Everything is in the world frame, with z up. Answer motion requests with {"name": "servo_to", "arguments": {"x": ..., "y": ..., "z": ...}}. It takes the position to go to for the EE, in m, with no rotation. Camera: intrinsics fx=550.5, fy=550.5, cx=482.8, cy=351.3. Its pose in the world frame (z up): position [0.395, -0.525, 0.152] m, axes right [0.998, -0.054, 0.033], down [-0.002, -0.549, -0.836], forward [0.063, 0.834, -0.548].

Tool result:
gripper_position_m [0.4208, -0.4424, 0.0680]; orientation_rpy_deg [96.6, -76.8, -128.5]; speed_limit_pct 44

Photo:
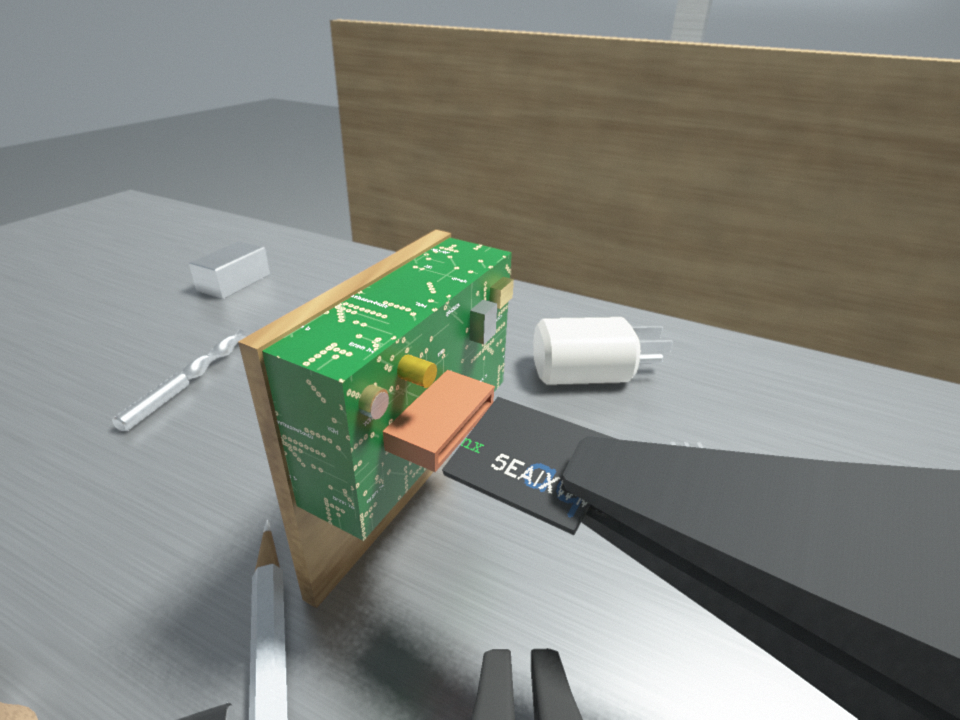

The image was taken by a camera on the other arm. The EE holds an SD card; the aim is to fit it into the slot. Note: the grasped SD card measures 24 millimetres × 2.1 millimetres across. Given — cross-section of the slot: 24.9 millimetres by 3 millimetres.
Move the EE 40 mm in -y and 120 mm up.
{"name": "servo_to", "arguments": {"x": 0.4208, "y": -0.4824, "z": 0.1880}}
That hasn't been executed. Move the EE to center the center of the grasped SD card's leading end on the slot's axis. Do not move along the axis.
{"name": "servo_to", "arguments": {"x": 0.4214, "y": -0.4414, "z": 0.0685}}
